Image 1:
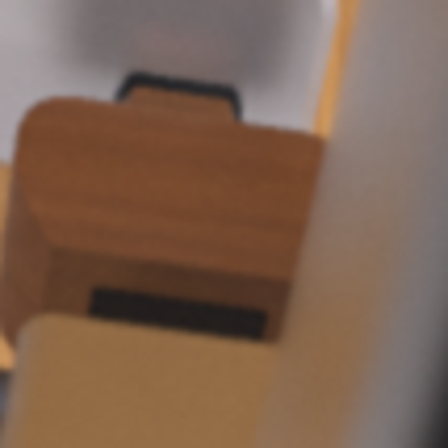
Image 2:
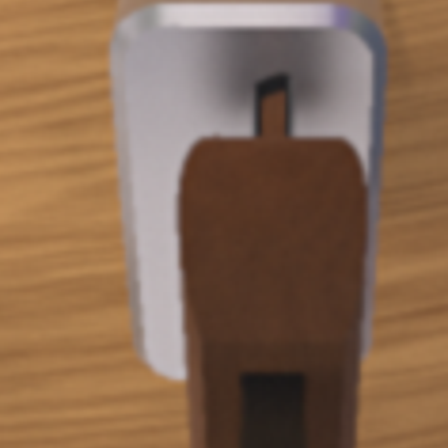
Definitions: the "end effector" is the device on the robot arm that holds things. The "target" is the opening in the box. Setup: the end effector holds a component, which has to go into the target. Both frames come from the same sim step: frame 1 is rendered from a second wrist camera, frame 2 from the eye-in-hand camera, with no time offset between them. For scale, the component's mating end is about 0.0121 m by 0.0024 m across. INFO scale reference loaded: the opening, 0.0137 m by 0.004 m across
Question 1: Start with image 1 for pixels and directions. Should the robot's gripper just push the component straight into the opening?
Yes. It's lined up and straight, so push it straight in.
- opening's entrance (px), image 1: (180, 97)
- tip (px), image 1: (180, 103)
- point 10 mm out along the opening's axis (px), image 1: (179, 139)
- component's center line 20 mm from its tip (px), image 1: (178, 195)
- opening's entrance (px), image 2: (272, 126)
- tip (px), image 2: (272, 134)
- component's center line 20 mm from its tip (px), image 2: (272, 257)
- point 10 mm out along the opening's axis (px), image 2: (272, 183)
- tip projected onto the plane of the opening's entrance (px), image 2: (272, 126)
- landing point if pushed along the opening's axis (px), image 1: (180, 97)
